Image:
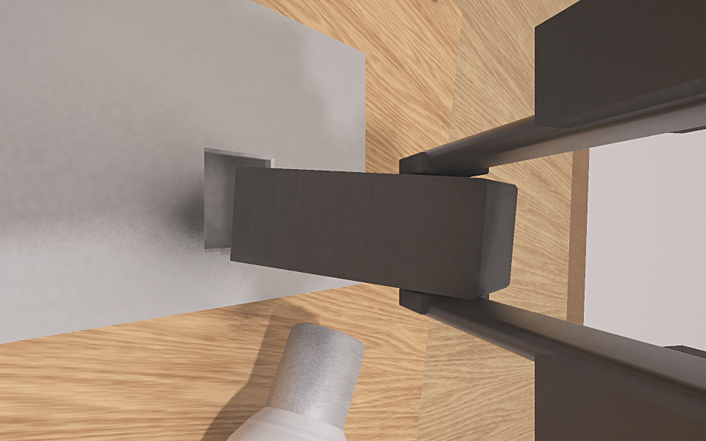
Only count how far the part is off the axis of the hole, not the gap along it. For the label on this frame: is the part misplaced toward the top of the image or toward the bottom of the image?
Bottom
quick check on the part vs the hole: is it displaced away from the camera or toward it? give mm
toward the camera, 2 mm
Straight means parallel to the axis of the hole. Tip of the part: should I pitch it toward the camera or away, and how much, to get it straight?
Away, 2°
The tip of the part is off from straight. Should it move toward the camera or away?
away
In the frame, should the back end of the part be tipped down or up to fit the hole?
up
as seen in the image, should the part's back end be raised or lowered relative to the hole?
it should be raised.
